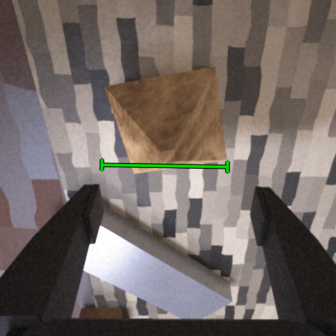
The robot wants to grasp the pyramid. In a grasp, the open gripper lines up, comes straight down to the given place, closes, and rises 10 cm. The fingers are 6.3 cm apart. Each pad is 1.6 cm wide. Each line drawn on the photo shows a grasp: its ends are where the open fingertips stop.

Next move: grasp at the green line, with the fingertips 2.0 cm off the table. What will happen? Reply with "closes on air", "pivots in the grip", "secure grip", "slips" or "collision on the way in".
slips
